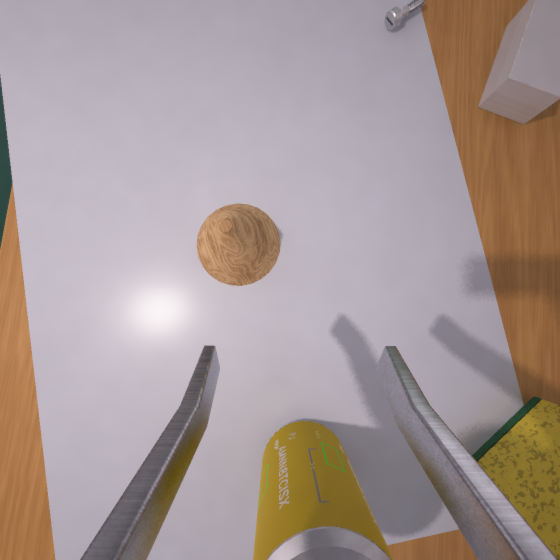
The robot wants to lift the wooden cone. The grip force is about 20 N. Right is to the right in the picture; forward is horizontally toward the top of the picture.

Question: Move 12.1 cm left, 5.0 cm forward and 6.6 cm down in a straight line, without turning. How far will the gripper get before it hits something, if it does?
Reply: All the way
